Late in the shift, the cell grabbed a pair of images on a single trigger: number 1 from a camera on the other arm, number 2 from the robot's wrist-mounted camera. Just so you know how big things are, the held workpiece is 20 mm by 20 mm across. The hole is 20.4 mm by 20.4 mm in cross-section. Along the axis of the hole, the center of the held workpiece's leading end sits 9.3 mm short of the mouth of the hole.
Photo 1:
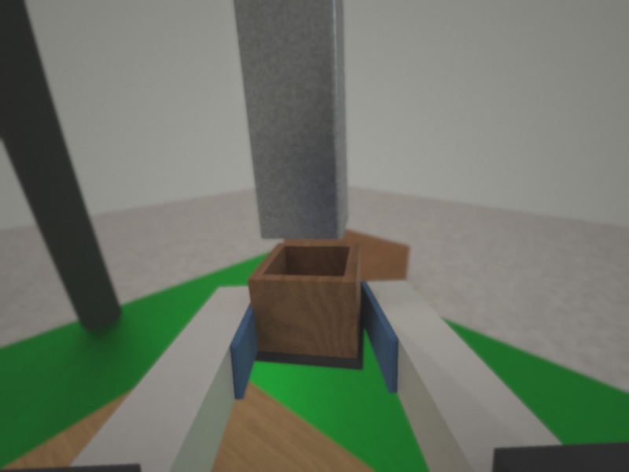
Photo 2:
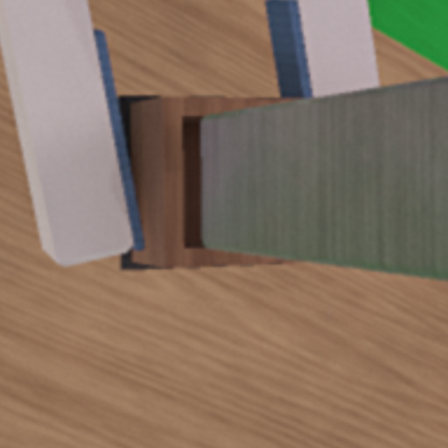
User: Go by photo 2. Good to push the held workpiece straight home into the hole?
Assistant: Yes. It's lined up and straight, so guide it straight in.
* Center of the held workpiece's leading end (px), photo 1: (308, 226)
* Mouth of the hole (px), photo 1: (310, 259)
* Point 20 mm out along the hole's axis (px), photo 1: (305, 186)
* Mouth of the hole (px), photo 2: (247, 181)
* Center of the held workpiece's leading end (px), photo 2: (267, 181)
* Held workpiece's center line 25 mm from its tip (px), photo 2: (327, 180)
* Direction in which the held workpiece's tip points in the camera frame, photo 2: [-0.48, 0.01, 0.88]
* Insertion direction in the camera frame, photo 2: [-0.48, 0.01, 0.88]
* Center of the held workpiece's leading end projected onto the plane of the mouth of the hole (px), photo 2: (247, 181)
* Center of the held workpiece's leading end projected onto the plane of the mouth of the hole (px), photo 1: (310, 259)
